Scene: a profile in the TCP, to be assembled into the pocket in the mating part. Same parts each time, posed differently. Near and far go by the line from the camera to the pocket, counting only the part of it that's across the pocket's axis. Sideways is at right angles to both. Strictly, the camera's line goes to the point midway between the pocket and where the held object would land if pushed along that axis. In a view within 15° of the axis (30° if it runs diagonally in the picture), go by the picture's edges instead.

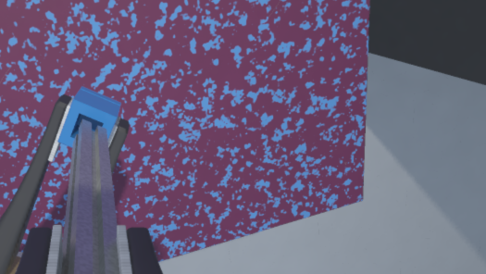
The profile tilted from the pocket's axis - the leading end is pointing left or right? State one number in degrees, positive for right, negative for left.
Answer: -6
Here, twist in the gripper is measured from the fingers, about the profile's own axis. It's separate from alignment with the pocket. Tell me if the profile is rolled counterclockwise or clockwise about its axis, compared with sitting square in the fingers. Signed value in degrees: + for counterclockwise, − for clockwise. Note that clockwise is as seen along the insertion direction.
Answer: -22
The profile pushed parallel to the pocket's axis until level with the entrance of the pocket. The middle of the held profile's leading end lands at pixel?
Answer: (91, 130)

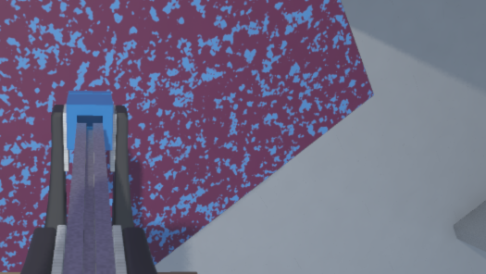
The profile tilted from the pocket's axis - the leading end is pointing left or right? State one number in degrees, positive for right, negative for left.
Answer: 0
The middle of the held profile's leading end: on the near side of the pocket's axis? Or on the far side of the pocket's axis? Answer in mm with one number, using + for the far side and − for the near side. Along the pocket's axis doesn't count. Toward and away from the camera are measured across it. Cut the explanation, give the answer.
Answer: 0.0
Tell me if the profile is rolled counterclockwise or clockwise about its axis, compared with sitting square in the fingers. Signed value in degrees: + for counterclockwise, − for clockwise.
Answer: 0
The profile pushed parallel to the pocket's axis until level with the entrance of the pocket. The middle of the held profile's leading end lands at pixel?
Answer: (89, 128)

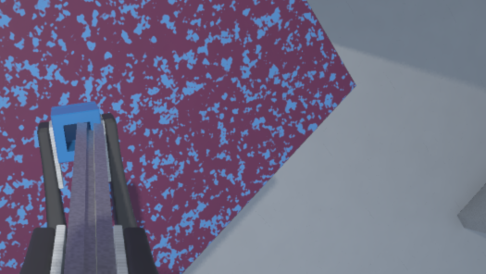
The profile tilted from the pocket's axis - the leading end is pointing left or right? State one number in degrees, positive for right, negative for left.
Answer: 3
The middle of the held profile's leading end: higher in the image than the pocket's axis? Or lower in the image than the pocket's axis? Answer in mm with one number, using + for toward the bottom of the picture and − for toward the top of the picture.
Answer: -0.7
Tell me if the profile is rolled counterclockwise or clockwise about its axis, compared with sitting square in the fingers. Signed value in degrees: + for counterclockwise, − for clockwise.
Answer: -2
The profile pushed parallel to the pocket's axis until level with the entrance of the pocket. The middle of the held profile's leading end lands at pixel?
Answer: (89, 134)

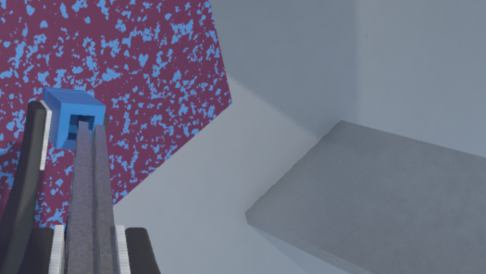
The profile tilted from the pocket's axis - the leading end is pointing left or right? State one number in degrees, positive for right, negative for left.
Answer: 20
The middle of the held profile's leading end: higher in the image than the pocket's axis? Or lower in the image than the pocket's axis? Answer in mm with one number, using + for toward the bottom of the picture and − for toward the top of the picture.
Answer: 0.0
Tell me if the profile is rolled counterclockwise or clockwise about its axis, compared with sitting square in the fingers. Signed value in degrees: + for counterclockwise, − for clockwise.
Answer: -10
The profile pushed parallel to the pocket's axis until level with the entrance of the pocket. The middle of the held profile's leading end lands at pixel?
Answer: (81, 127)
